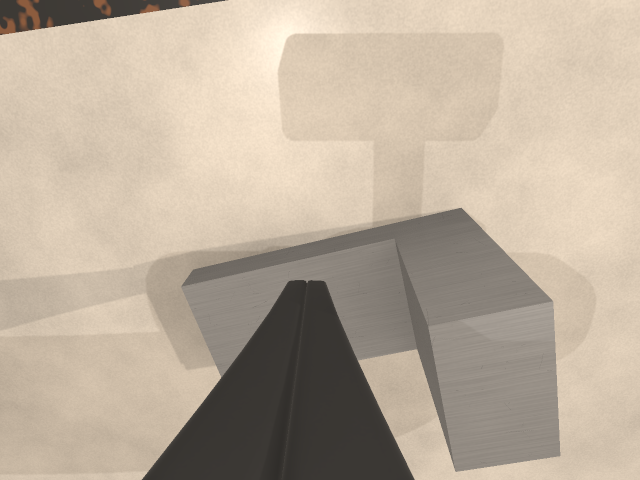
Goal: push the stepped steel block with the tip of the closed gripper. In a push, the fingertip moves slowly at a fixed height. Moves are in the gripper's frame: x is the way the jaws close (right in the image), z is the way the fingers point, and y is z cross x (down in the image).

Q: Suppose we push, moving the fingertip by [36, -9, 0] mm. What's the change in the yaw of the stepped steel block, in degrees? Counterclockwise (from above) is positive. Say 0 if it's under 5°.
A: -22

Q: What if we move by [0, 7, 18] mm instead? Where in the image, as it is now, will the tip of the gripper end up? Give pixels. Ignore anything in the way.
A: [310, 280]

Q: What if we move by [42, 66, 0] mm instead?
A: [424, 447]
